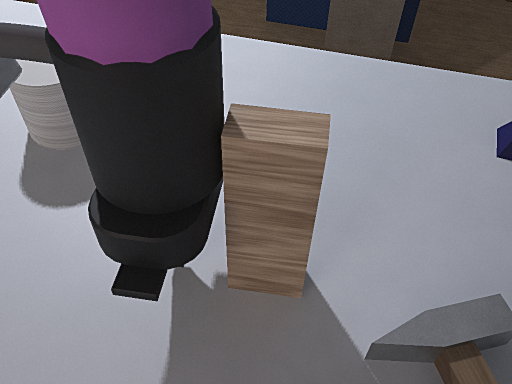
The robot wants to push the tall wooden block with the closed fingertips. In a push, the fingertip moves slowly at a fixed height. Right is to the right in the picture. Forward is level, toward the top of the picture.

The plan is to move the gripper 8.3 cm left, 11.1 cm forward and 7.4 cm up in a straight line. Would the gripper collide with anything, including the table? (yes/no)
no

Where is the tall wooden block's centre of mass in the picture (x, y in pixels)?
[271, 215]
